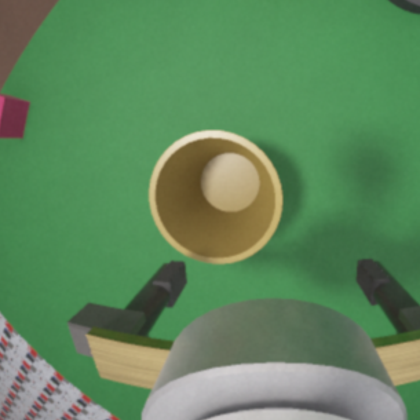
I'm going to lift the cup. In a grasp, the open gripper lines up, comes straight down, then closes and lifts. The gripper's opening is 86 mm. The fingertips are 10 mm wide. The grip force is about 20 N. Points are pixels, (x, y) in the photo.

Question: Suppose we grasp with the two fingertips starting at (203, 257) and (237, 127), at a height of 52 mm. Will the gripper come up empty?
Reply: No
